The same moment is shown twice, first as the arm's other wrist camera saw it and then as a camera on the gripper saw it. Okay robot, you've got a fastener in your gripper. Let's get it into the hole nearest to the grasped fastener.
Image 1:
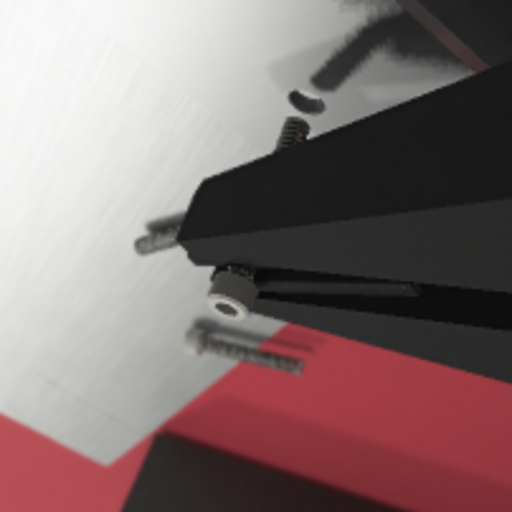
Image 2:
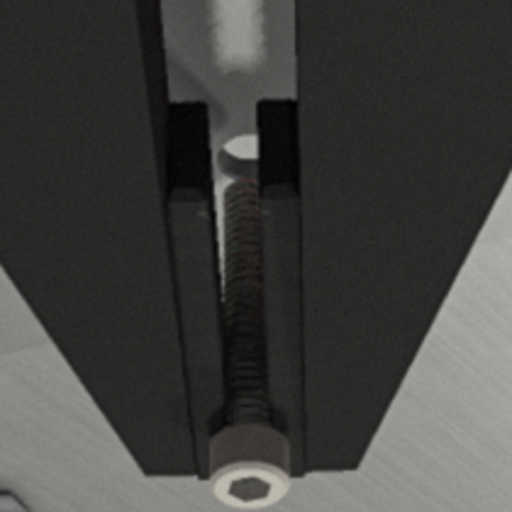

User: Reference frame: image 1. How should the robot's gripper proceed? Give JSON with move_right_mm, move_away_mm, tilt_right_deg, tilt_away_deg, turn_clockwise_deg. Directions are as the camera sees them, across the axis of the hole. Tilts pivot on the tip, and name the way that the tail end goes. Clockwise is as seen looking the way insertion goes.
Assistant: {"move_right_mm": 0.1, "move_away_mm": 0.3, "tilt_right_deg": 0, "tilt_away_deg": 0, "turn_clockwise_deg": 0}
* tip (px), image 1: (297,123)
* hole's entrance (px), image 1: (306,102)
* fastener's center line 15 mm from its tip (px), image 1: (252,243)
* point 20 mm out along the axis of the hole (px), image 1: (247,261)
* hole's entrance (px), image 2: (249,159)
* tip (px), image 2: (246,193)
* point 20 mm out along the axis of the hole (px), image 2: (254,408)
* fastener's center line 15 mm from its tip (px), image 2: (248,381)
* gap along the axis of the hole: 3 mm
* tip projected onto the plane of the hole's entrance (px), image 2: (245,158)
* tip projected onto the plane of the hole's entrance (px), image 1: (306,100)
